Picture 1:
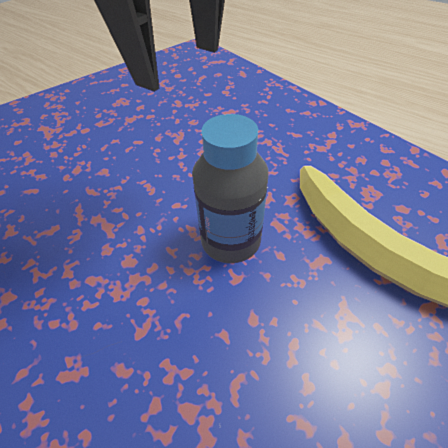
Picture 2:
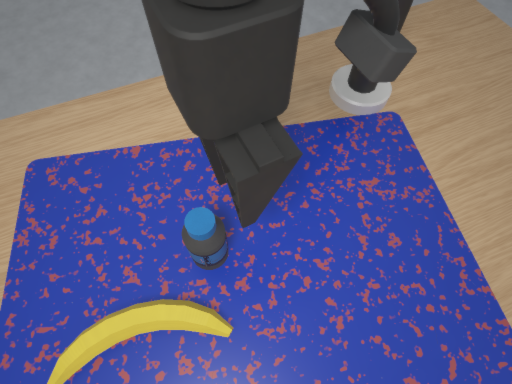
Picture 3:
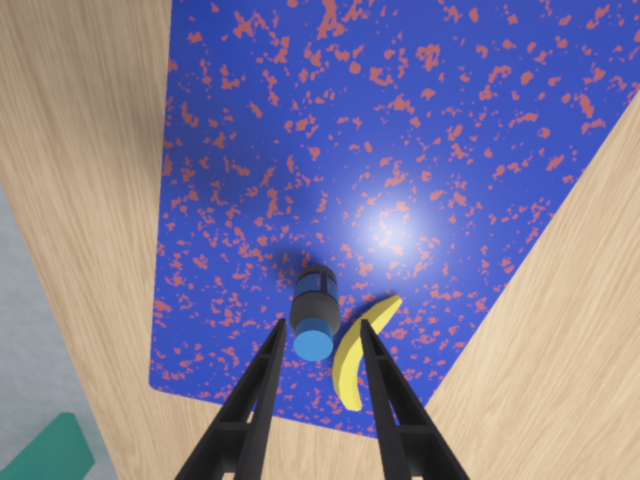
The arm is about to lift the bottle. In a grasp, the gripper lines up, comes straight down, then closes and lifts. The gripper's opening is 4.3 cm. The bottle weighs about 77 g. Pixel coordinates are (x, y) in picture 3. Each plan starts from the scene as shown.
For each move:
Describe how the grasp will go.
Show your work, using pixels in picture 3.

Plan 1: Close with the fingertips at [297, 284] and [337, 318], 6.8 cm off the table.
Way in: a finger hits the bottle at [332, 344].
Answer: A finger hits the bottle on the way in.

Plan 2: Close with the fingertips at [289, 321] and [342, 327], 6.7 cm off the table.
Way in: clear.
The fingers overlap it by 2.2 cm from their tips.
Width at the pads: 3.6 cm
Once gripped, the pads press on it about 30° from head-on.
Weight: about 77 g
Center of mass: [315, 303], 0.0 cm horizontally from the middle of where it's gripped
The pads can hold that.
Answer: It's held firmly, and lifts cleanly.

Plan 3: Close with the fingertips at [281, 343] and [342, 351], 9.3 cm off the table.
Way in: clear.
Between the pads: nothing. They close 0.4 cm short of it.
Answer: The fingers miss it, and close on air.
